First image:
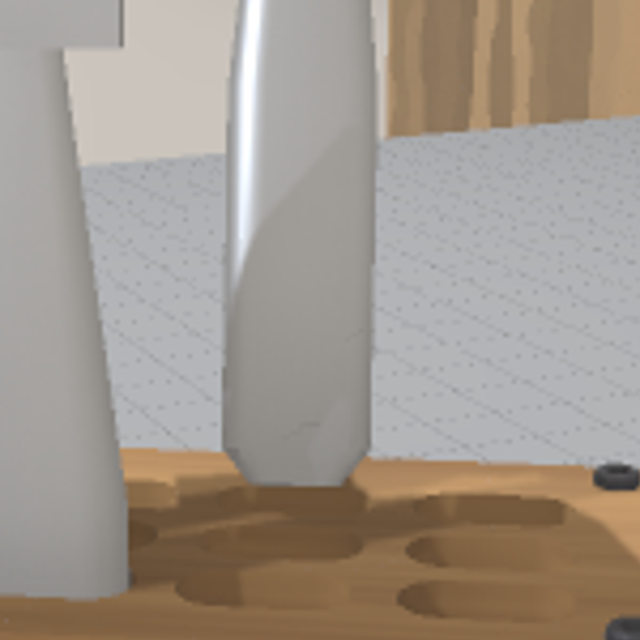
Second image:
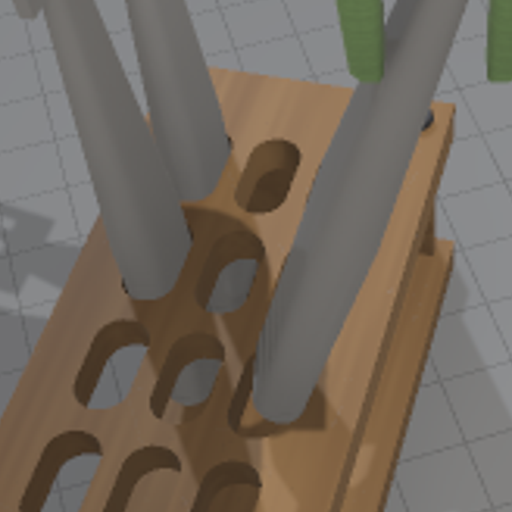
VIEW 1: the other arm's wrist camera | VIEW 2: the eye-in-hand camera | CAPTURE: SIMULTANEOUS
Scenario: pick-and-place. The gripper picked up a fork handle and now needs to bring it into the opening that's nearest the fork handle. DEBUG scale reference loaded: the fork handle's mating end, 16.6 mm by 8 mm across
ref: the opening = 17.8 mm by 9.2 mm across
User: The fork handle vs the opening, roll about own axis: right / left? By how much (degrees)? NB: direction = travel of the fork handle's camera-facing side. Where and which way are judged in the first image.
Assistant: 12° right
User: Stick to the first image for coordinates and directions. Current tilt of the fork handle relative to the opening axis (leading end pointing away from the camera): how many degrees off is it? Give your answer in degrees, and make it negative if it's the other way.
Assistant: -21
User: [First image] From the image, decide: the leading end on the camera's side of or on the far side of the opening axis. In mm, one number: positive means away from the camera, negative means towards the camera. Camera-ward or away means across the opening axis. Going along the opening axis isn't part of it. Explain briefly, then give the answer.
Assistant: The first image: leading end at (295, 485), opening at (294, 500)
The second image: leading end at (275, 389), opening at (264, 391)
Let g be the gap along the axis, d the offset away from the first image's camera, and s the offset to the right in the first image
s ≈ 0.1 mm
In the first image it looks 1.7 mm out along the axis: 0.94 g + 0.35 d = 1.7
In the second image it looks 1.6 mm across the axis (right is positive): 0.92 d - 0.38 s = 1.6
Solving: g = 1.1 mm, d = 1.8 mm
=> 1.8
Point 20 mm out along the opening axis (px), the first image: (295, 324)
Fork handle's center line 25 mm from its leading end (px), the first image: (299, 259)
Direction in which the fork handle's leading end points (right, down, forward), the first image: [-0.02, 1.00, 0.07]
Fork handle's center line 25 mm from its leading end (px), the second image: (313, 294)
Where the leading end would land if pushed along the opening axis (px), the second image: (276, 393)
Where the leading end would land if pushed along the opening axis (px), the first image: (295, 495)
